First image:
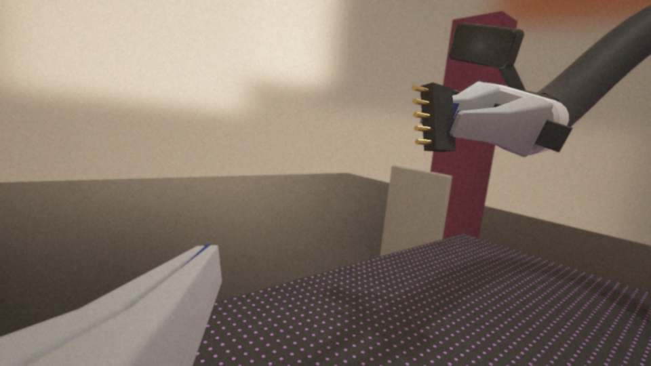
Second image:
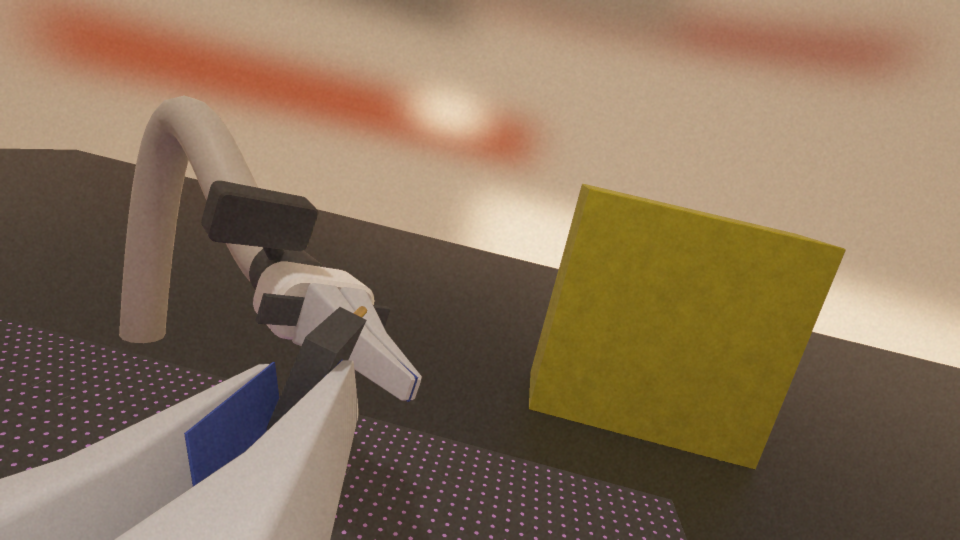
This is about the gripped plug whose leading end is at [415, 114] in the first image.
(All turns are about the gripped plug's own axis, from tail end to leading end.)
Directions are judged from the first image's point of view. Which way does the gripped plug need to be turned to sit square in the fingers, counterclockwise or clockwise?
clockwise
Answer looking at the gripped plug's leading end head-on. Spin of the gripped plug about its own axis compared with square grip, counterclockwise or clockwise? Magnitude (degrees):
counterclockwise, 30°
